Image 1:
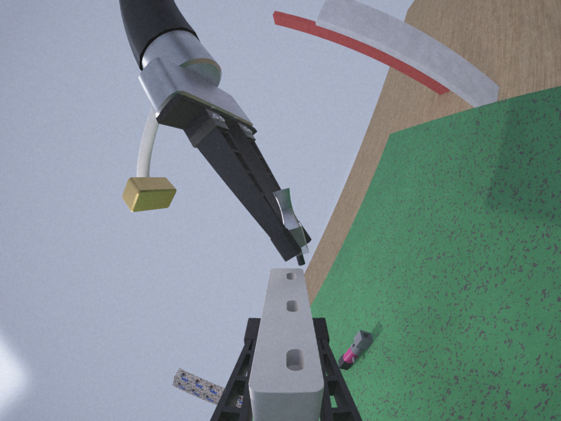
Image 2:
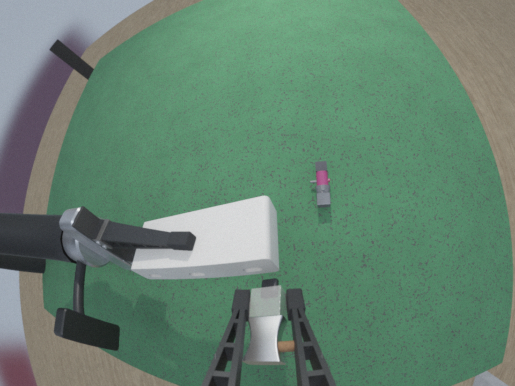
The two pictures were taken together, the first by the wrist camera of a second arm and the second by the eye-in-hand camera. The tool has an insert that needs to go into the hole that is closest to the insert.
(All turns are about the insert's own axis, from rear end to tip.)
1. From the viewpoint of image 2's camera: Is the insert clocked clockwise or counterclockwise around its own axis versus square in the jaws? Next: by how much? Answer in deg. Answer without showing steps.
counterclockwise, 19°
